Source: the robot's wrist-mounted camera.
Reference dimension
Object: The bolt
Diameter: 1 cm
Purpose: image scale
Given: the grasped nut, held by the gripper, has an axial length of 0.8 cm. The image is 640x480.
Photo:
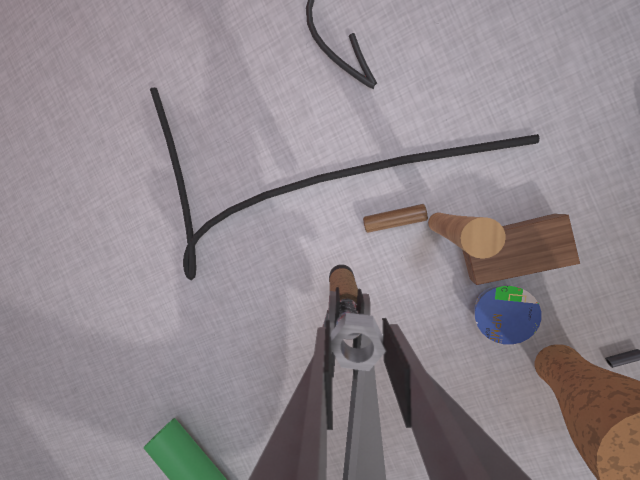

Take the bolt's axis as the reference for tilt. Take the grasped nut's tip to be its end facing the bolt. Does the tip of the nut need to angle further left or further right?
Further left
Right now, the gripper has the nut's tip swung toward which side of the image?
Right
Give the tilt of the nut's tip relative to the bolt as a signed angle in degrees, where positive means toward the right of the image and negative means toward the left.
+7°
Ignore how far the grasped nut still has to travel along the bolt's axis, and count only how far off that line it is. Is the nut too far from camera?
Yes
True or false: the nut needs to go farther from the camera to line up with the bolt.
False
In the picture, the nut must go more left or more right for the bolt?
More left
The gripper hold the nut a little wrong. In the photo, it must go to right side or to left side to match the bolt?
Left side
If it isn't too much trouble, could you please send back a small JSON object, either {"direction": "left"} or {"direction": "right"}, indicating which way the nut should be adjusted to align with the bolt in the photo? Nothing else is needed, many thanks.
{"direction": "left"}
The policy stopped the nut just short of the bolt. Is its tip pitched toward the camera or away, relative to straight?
Its tip is pitched toward the camera.
